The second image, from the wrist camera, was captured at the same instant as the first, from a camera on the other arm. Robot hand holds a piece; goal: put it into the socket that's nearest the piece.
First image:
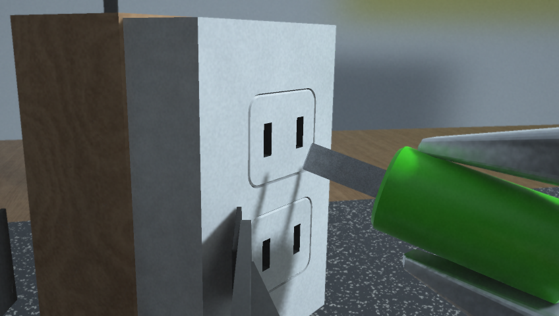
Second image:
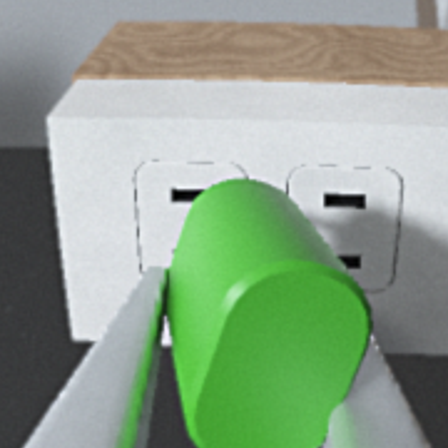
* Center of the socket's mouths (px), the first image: (284, 136)
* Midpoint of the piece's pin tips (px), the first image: (315, 158)
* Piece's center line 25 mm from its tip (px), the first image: (417, 197)
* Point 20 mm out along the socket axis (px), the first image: (360, 148)
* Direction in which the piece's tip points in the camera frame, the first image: [-0.86, -0.34, 0.38]
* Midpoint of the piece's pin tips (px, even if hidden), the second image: (216, 225)
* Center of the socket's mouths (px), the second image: (192, 226)
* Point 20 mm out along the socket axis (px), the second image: (177, 283)
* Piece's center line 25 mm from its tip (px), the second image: (238, 277)
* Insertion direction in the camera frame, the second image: [0.09, -0.49, 0.87]
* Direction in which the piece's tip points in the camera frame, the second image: [-0.14, -0.33, 0.93]
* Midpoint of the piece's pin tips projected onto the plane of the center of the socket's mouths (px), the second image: (219, 208)
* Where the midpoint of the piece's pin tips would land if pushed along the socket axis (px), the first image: (293, 154)

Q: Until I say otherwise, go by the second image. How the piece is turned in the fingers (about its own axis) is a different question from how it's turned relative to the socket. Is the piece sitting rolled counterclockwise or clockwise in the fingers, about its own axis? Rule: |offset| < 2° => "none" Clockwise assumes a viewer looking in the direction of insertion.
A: Clockwise

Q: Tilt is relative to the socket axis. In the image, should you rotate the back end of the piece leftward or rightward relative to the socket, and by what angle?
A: Leftward, 11°

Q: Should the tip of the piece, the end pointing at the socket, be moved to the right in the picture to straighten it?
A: Yes

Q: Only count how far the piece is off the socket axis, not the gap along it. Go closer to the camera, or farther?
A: Farther.

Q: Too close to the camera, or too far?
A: Too close.

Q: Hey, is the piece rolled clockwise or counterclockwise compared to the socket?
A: Clockwise

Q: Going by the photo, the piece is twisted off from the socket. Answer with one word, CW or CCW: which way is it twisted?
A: CW

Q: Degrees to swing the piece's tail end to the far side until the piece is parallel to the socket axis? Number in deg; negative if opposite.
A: 12

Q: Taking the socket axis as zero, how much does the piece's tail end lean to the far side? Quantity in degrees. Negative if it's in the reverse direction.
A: -12

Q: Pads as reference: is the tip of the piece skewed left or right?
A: Left

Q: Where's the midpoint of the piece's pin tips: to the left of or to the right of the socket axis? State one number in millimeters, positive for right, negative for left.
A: 4.1

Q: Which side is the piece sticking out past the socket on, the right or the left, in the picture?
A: right

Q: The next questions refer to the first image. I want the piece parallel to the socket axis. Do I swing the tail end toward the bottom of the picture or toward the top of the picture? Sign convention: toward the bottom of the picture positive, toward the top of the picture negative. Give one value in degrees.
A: -10

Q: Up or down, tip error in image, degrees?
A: Up 10°

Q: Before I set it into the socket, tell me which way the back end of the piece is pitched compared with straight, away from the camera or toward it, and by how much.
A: Away from the camera by 13°

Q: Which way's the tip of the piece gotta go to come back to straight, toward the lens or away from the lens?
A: Away
